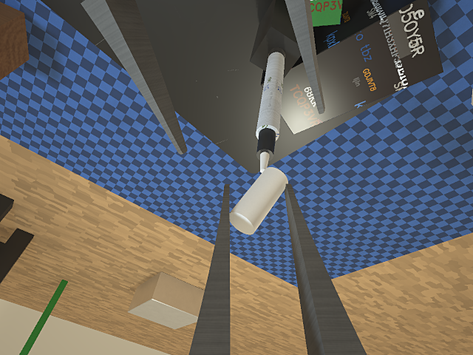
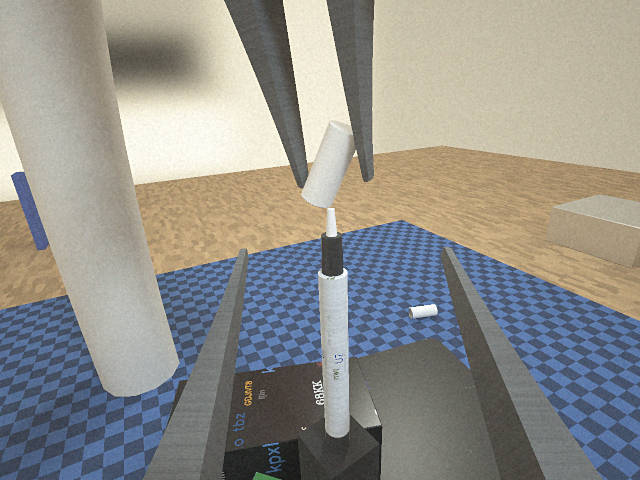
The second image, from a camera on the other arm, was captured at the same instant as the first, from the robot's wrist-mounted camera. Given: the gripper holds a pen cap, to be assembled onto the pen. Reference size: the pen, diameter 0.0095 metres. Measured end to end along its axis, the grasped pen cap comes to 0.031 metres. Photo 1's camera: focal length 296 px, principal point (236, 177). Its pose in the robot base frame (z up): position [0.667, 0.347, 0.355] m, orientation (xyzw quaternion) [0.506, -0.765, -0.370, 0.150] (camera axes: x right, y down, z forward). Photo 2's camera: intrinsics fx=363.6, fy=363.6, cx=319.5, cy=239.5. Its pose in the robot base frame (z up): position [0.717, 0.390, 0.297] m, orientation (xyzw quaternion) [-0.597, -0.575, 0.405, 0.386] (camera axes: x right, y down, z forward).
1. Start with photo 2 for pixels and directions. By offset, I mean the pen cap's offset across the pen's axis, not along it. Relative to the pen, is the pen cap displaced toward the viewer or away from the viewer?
Away from the viewer

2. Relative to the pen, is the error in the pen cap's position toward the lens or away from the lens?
Away from the lens

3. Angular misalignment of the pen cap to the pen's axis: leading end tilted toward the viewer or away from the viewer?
Away

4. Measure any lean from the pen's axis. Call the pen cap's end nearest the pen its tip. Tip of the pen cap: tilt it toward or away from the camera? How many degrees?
Toward, 10°

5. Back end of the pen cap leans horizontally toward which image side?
Right

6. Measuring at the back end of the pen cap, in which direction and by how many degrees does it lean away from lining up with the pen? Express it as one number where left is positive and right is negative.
-23°

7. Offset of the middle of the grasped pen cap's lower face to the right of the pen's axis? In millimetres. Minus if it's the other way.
-6

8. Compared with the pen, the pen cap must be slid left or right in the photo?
Right
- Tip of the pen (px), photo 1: (263, 171)
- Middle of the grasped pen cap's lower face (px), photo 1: (275, 177)
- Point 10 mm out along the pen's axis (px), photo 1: (261, 186)
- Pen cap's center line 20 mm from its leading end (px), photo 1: (254, 206)
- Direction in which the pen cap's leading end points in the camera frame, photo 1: [0.55, -0.62, 0.56]
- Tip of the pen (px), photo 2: (330, 208)
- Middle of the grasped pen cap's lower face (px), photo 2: (316, 199)
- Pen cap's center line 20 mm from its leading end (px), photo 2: (335, 154)
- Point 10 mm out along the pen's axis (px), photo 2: (330, 184)
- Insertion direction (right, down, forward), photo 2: [0.04, 0.93, 0.37]
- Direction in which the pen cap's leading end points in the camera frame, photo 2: [-0.35, 0.79, 0.50]
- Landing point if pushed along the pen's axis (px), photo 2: (316, 207)
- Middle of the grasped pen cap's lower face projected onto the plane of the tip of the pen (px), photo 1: (276, 173)
